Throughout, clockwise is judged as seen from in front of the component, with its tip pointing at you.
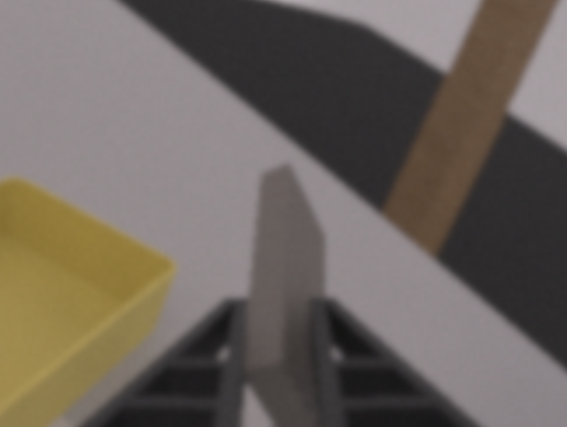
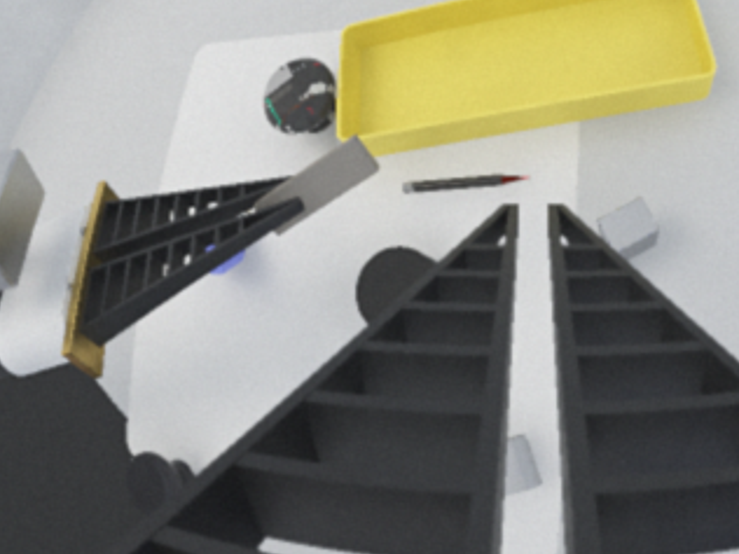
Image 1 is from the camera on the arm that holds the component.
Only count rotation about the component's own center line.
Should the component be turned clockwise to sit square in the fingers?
No
